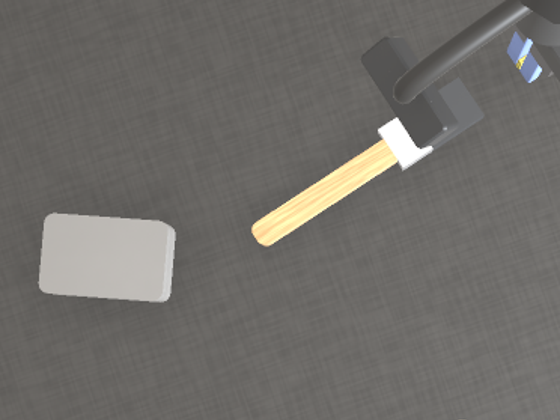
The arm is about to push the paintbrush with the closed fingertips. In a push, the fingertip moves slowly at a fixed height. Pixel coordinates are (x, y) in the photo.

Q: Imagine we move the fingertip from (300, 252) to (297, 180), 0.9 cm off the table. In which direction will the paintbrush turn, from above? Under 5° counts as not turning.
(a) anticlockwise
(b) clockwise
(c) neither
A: b
